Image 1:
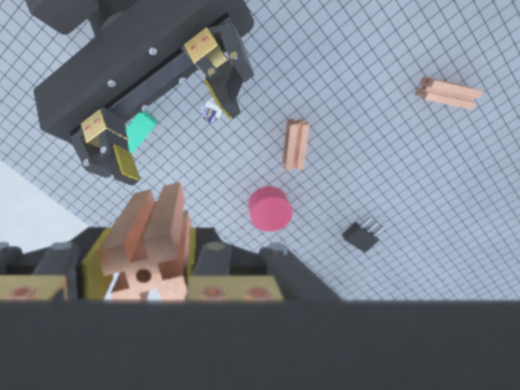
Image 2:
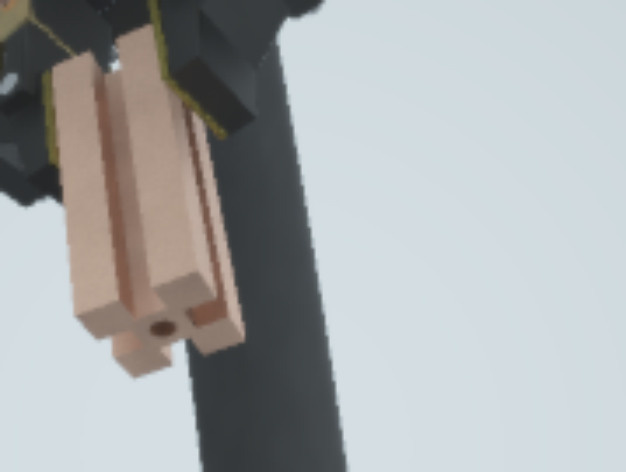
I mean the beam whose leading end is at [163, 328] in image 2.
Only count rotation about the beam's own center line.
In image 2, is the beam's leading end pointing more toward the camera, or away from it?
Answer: toward
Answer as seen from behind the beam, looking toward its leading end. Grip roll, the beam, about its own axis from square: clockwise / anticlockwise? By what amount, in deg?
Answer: anticlockwise, 14.6°
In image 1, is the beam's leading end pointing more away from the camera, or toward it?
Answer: away
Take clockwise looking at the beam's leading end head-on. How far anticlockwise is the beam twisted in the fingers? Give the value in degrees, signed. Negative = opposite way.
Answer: -14.6
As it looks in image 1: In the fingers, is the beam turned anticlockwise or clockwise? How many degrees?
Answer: anticlockwise, 14.6°
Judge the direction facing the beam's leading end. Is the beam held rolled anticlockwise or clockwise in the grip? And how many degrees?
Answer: clockwise, 14.6°
